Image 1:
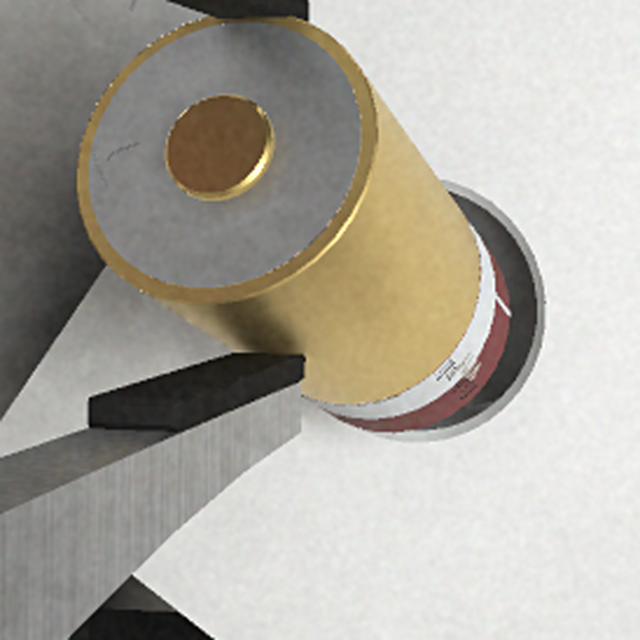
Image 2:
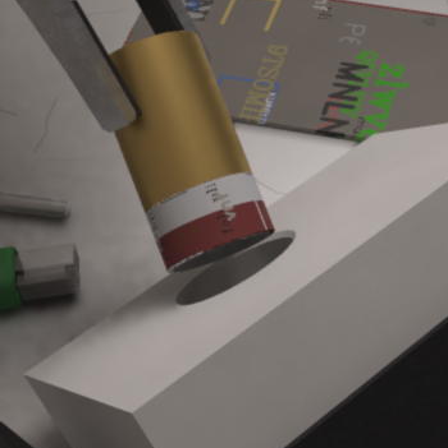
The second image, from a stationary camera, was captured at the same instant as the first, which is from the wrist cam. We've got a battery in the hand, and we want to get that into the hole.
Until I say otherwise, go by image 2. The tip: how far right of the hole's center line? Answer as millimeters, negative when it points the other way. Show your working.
Tip at (222, 252), hole at (235, 266)
Gap along the axis ≈ 4.6 mm
Pushed straight in, it lands at (232, 269)
Its miss has a component of 4.5 px left
Scale that way ≈ 4.43 px/mm
Offset = 4.5 / 4.43 = 1.0 mm
Answer: -1.0

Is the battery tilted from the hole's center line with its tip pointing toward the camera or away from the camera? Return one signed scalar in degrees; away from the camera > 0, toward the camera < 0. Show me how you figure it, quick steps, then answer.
If it were straight, the battery would be seen about 78° from end-on
It's seen about 97° from end-on
Its tail end leans 97 - 78 = 19° away from the camera, so its tip points toward the camera
Answer: -19
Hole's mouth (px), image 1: (414, 309)
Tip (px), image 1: (399, 320)
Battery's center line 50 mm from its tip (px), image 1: (222, 150)
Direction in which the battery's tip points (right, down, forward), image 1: [0.18, 0.33, 0.93]
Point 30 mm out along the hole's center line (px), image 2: (169, 154)
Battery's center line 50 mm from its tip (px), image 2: (145, 54)
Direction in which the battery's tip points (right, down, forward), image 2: [0.38, 0.92, -0.13]
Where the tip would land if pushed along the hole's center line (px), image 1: (409, 317)
